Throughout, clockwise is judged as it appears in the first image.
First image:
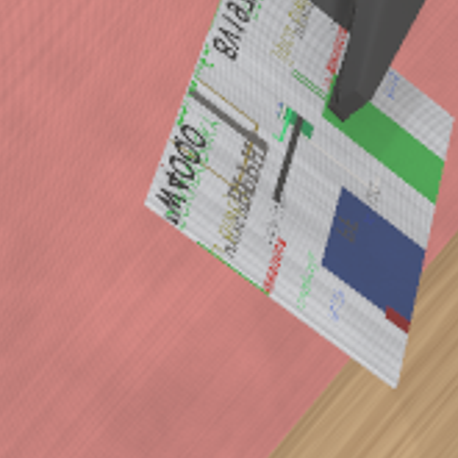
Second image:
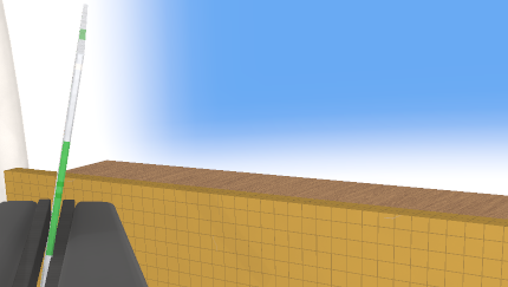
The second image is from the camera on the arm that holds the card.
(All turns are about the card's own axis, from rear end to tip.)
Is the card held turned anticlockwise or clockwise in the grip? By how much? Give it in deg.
anticlockwise, 9 degrees
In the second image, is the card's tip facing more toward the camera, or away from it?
away
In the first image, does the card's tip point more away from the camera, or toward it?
toward
